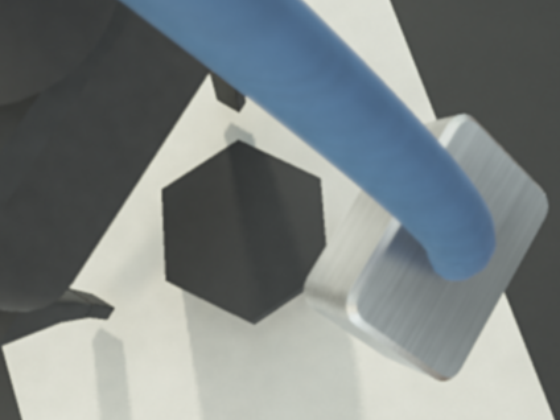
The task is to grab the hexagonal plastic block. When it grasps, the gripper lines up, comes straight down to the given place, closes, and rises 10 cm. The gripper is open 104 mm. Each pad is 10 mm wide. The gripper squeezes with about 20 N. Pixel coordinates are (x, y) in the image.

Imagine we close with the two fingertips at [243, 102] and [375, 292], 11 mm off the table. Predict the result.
It slips out as the fingers close.
